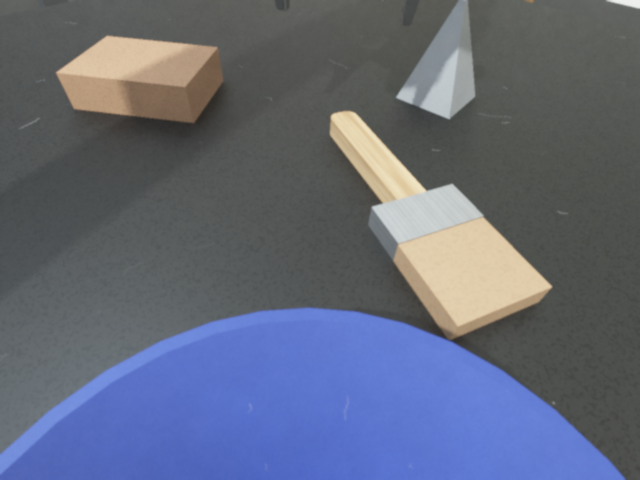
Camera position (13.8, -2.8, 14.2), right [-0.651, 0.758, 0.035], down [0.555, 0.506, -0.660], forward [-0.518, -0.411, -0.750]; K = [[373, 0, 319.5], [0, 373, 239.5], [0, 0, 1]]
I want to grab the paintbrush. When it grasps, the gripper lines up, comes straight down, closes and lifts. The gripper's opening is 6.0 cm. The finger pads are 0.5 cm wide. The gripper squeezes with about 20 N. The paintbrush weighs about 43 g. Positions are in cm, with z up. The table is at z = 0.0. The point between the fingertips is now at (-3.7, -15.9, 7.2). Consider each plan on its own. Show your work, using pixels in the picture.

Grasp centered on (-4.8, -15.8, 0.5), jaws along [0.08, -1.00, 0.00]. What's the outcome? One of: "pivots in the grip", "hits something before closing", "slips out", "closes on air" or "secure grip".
Open fingertips: (310, 108) and (383, 139)
Their height above the table: 0.5 cm
Way in: clear.
The fingers overlap it by 0.7 cm from their tips.
They meet a corner or a slope.
That's too steep for friction to hold.
Answer: slips out

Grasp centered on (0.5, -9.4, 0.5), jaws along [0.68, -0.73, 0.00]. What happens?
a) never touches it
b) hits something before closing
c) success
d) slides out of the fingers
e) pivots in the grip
Open fingertips: (323, 208) and (435, 208)
Their height above the table: 0.5 cm
Way in: a finger hits the paintbrush at (442, 200).
Answer: b

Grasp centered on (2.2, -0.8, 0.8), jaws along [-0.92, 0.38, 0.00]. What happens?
Open fingertips: (474, 352) and (578, 295)
Their height above the table: 0.8 cm
Way in: clear.
Between the pads: nothing. They close 0.5 cm to the side of it.
Answer: The fingers miss it, and close on air.
